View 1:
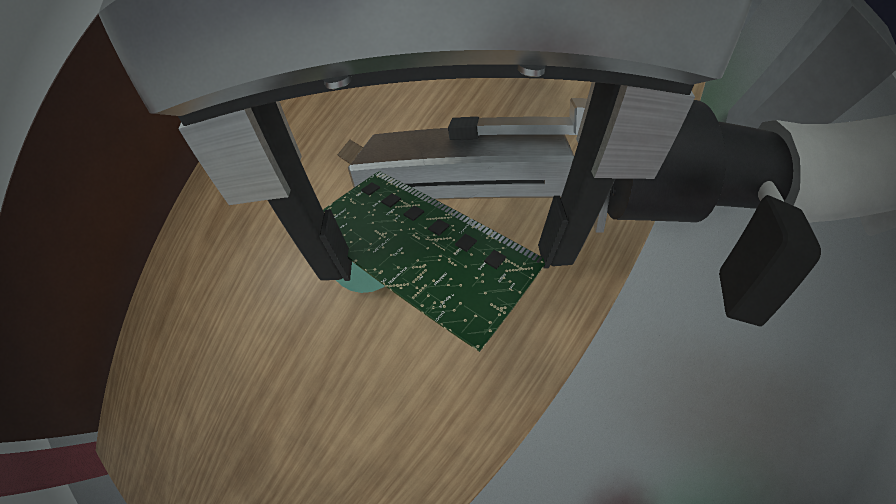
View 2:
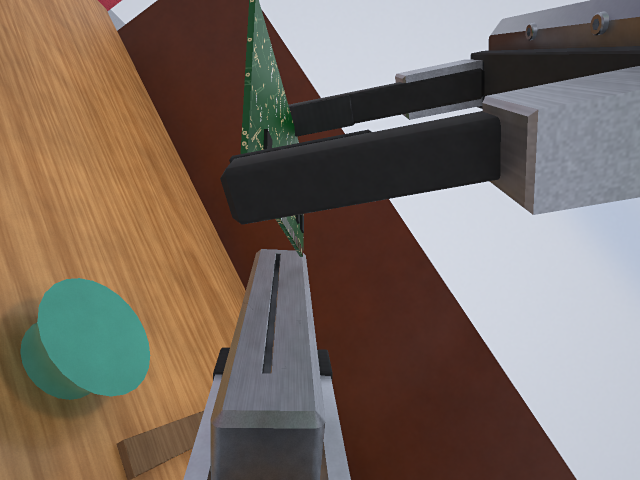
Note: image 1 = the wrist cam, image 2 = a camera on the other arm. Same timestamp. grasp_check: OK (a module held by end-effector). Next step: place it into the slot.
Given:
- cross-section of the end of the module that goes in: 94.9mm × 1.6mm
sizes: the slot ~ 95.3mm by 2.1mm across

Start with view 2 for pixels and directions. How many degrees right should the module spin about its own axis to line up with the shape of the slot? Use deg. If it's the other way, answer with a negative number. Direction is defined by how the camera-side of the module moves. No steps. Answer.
10
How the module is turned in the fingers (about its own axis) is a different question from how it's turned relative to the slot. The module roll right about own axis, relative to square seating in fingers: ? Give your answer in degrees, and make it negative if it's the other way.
-4
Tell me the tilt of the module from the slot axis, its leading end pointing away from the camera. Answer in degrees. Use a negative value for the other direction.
-31
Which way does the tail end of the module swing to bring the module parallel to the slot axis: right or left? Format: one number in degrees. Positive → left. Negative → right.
-1
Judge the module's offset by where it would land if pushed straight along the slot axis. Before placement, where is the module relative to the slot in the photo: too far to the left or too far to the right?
It's too far to the right.
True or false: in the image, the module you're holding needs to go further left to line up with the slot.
True
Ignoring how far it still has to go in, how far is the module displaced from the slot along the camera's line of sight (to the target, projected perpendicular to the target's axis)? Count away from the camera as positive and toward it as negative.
-4.3 mm
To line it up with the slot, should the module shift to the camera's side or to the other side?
the other side
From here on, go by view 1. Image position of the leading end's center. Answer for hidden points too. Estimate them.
(453, 209)
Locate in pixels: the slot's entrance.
(451, 183)
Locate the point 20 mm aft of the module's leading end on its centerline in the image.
(424, 235)
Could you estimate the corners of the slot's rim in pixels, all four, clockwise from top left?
(368, 186), (540, 180), (540, 183), (369, 189)
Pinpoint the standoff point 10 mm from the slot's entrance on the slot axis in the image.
(449, 194)
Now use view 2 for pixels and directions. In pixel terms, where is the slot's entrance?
(274, 293)
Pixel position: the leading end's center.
(282, 227)
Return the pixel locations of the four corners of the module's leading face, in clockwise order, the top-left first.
(242, 169), (249, 169), (302, 255), (298, 255)
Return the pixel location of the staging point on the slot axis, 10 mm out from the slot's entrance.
(275, 268)
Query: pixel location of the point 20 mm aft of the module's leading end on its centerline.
(283, 172)
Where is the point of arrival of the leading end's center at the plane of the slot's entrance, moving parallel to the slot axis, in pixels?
(278, 298)
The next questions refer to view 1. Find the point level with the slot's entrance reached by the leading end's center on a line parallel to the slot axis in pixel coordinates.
(459, 180)
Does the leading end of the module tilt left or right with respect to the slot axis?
right
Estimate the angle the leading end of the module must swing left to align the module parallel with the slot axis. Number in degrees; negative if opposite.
29
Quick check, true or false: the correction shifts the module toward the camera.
False
